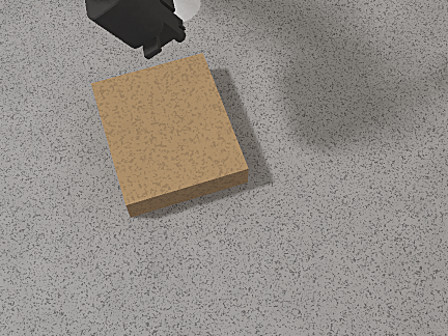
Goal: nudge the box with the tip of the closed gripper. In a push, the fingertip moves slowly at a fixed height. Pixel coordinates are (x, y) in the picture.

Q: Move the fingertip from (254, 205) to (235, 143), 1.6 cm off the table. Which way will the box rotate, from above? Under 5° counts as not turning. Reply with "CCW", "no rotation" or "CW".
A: CCW
